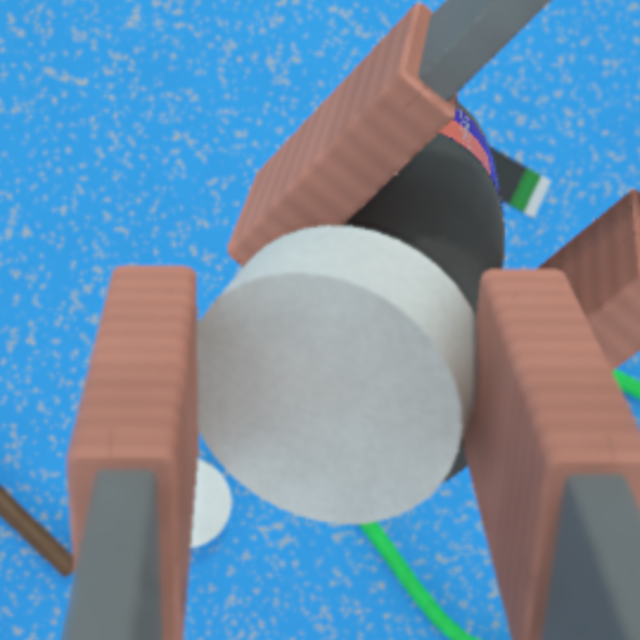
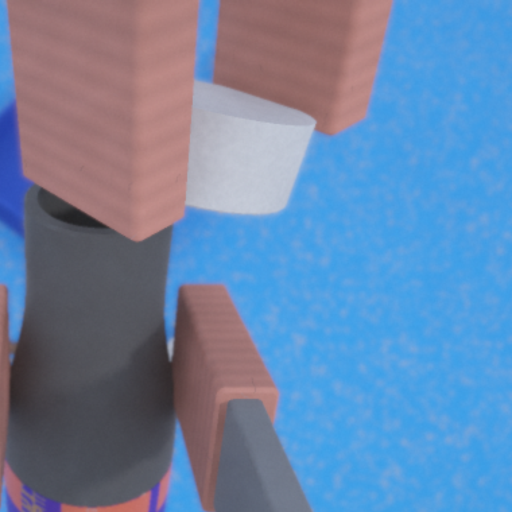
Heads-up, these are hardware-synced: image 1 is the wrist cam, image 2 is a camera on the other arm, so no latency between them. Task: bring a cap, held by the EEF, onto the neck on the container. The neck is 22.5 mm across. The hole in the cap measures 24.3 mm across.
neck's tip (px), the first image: [388, 415]
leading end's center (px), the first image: [351, 349]
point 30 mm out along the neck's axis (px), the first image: [386, 594]
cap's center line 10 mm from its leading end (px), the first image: [321, 398]
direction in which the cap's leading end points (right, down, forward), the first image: [0.35, -0.46, 0.82]
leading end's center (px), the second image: [183, 178]
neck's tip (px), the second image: [99, 197]
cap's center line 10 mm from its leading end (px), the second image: [205, 103]
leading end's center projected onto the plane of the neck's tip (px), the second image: [178, 218]
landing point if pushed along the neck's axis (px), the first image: [353, 320]

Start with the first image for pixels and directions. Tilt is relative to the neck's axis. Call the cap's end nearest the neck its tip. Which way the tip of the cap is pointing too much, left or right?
It points too much to the right.

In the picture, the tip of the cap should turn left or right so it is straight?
left

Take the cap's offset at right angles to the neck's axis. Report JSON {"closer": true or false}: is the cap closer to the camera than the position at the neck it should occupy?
{"closer": true}

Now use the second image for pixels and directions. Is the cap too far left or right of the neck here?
right

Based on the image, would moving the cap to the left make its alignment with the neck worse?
No
